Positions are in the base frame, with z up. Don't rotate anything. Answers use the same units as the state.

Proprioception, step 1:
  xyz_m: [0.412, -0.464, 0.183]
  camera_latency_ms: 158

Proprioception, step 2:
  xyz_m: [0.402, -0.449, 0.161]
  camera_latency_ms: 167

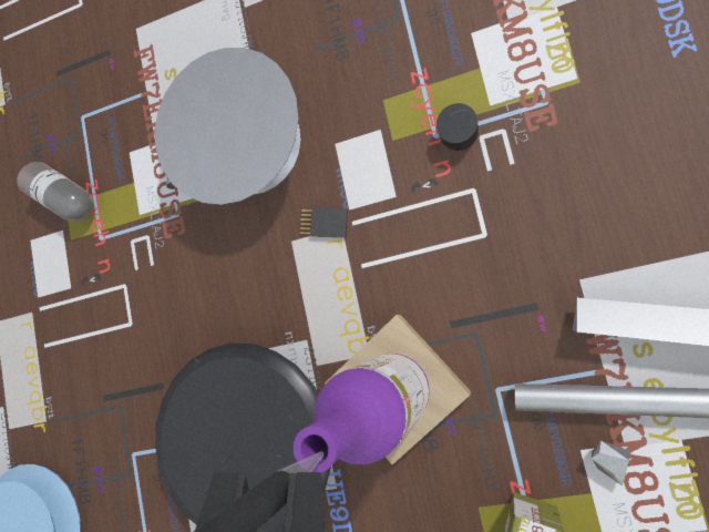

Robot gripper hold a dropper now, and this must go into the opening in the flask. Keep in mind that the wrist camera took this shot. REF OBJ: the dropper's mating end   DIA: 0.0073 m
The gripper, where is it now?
[0.402, -0.449, 0.161]

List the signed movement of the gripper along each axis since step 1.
[-0.010, 0.015, -0.022]
